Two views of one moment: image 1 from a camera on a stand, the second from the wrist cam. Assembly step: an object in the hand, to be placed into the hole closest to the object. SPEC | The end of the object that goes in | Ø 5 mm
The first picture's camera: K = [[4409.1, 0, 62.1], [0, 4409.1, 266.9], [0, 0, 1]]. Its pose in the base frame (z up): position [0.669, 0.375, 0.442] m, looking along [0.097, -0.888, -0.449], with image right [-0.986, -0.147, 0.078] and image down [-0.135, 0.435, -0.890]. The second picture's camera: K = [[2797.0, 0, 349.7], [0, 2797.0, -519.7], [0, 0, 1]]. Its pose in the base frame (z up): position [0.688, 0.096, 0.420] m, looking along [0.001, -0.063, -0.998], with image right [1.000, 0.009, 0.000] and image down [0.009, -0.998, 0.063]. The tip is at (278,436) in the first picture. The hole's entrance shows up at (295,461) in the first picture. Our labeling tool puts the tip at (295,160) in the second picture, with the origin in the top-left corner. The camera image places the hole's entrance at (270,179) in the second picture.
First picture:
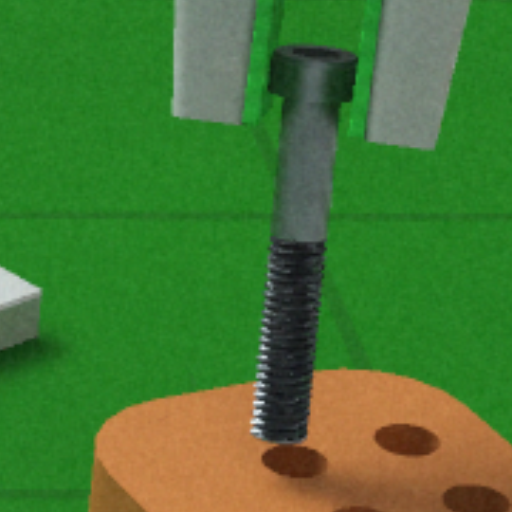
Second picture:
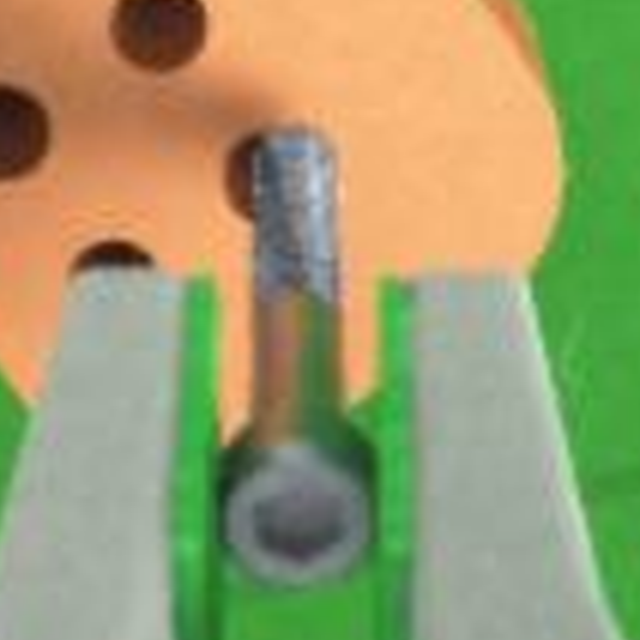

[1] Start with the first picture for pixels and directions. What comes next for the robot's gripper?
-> Tilt the object's back end 12° nearer to the camera, pivoting on its tip. Shift the object 1.6 mm to the right and 2.1 mm further from the camera. Then push it straight in.
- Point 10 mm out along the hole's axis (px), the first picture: (307,358)
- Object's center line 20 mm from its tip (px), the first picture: (301,208)
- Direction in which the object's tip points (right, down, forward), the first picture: [-0.08, 0.96, 0.26]
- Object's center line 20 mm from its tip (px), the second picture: (297,358)
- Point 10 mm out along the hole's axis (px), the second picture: (265,235)
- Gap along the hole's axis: 3.3 mm
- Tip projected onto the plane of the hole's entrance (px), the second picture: (297,142)
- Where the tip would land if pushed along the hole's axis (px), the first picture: (274,471)
